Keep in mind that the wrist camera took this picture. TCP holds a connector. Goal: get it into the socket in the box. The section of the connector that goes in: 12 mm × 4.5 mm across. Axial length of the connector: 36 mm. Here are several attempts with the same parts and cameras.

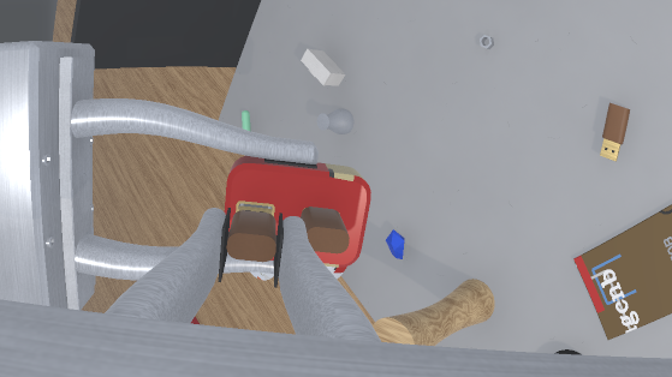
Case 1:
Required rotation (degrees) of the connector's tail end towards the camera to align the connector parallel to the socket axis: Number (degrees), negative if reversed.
0
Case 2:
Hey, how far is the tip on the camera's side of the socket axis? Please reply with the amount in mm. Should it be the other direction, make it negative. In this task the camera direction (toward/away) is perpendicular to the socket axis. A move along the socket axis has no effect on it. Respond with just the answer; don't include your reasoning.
0.0
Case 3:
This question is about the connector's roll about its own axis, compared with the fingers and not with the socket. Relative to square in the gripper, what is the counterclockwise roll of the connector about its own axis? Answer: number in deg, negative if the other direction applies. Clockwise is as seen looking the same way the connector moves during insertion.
0
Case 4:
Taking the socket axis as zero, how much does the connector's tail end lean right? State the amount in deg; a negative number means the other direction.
0
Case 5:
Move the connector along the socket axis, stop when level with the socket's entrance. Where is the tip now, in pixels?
(255, 211)

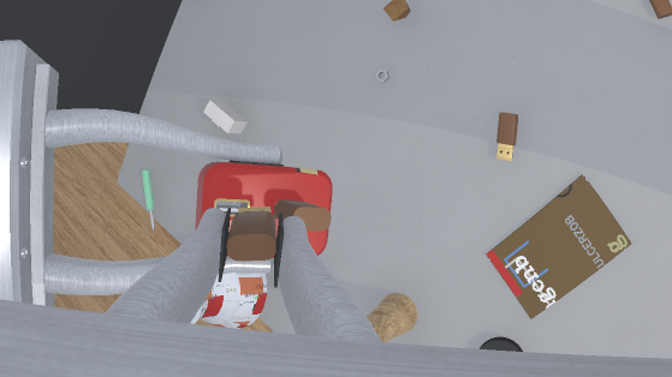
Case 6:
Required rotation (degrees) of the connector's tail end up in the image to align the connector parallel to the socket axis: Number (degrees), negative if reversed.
10
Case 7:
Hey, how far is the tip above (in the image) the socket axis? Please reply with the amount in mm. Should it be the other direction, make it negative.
-0.4
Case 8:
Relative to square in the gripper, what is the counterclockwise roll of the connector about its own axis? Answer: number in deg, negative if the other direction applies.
9
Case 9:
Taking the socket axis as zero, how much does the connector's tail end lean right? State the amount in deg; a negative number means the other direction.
-16
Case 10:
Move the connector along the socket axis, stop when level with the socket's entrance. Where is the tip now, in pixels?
(246, 208)

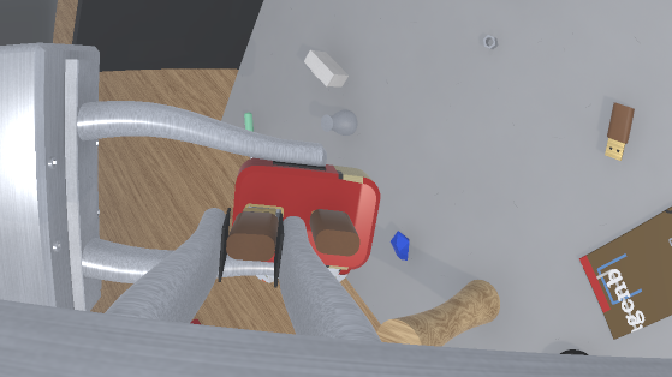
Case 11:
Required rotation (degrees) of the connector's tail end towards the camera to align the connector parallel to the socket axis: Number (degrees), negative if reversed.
0
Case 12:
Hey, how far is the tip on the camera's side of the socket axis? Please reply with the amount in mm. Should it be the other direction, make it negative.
0.2
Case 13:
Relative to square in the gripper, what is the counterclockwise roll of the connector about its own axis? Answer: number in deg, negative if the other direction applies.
4
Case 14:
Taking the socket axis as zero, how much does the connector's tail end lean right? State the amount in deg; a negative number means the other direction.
-4
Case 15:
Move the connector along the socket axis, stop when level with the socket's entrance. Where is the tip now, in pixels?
(260, 213)
